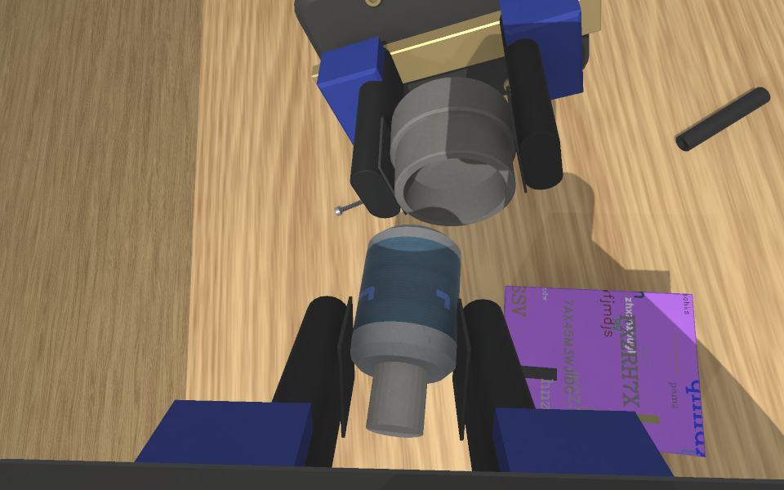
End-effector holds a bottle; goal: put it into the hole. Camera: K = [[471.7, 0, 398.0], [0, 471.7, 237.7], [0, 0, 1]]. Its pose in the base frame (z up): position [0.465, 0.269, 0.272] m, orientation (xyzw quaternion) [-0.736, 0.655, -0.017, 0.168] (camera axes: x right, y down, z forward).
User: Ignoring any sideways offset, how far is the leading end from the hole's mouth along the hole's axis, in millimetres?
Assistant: 12.7 mm

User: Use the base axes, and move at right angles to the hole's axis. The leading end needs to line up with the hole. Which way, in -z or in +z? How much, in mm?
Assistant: +z, 2.9 mm

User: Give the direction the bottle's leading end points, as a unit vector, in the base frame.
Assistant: [0.95, 0.08, -0.30]

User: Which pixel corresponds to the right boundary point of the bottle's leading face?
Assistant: x=453, y=248

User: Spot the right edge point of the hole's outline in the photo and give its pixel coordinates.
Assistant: x=506, y=191

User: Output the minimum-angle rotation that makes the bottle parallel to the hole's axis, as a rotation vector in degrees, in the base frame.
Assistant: [2, -1, 5]

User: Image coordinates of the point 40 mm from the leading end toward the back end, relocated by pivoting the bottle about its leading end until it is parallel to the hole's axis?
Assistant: x=413, y=417

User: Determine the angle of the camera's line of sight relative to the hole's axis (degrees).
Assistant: 52°

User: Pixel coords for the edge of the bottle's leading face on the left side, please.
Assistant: x=377, y=244

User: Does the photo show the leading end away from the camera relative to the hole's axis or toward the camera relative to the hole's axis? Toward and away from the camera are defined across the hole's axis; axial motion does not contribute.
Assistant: Away

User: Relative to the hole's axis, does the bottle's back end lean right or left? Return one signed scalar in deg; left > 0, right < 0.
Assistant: 5

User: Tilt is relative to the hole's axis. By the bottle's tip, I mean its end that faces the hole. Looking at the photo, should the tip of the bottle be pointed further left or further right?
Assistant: It should be pointed further left.

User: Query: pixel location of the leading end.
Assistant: x=414, y=246

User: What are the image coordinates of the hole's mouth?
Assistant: x=454, y=193

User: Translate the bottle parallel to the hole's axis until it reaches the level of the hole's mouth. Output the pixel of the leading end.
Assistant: x=415, y=204

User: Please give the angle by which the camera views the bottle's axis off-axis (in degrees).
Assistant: 58°

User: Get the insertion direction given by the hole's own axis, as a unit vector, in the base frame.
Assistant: [0.94, 0.17, -0.29]
